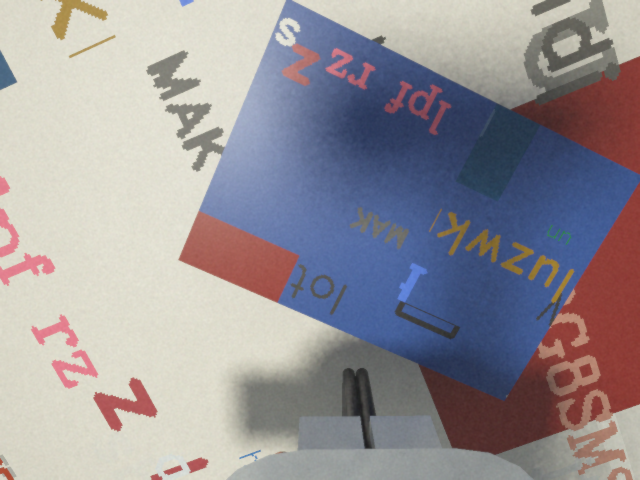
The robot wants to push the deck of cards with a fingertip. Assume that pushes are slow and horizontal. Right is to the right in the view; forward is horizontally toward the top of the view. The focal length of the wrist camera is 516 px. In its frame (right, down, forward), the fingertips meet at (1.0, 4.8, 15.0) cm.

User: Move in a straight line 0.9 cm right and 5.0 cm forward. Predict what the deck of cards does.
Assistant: It slides along with almost no turn.
